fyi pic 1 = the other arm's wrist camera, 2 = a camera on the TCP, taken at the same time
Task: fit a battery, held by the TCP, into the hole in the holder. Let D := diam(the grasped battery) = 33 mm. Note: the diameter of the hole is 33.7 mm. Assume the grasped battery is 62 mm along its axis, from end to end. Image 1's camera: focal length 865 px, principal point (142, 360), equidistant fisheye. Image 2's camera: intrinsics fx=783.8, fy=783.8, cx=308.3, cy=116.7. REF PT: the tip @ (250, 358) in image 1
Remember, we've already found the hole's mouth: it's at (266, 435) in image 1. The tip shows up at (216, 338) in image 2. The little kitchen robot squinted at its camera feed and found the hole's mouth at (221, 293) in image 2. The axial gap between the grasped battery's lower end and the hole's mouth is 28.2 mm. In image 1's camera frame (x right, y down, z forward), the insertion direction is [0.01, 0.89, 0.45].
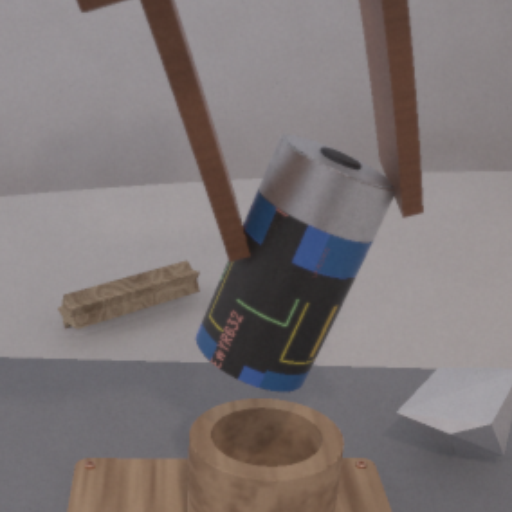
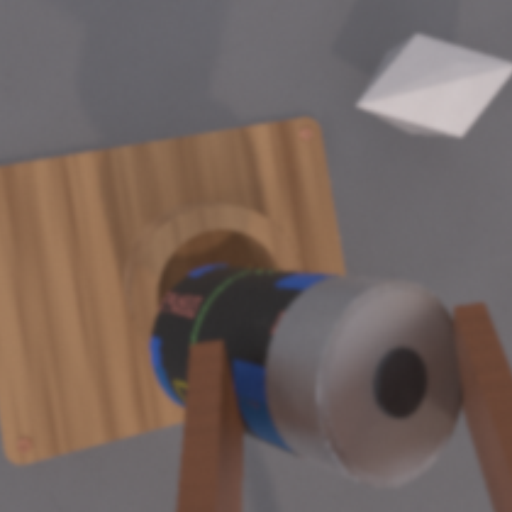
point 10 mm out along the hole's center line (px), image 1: (268, 406)
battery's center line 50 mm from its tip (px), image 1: (323, 198)
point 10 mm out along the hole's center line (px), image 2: (227, 298)
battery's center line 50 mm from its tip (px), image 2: (356, 371)
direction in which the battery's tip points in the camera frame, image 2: [-0.59, 0.11, 0.80]
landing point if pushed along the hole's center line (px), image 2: (198, 317)
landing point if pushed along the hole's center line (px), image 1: (245, 444)
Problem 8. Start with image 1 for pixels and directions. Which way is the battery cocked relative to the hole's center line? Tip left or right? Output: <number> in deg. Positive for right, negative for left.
-20
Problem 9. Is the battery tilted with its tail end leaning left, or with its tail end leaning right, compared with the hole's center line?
right
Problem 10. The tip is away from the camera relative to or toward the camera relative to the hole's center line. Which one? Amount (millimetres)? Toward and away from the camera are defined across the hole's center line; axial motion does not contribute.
toward, 6 mm
